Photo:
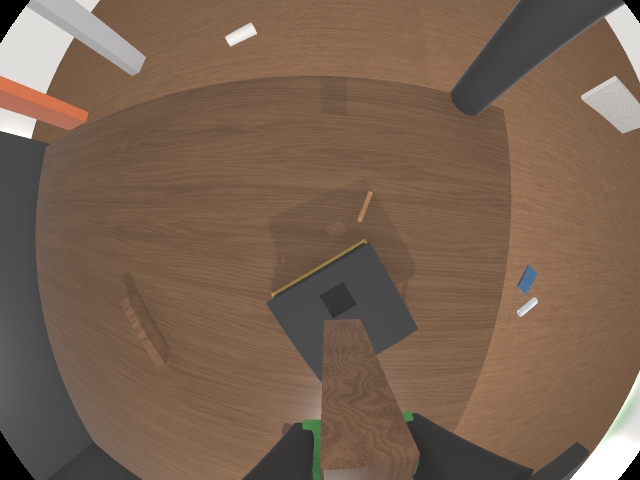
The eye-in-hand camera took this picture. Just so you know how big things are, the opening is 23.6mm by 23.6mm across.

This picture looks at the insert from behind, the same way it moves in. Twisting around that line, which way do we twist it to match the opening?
Counterclockwise.

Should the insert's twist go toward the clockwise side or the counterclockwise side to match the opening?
counterclockwise

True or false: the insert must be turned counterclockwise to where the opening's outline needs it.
True

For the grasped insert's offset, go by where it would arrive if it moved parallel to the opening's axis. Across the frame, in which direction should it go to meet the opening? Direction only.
right

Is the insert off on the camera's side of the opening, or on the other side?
the other side

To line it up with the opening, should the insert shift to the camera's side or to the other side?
the camera's side

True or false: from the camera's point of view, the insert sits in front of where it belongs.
False
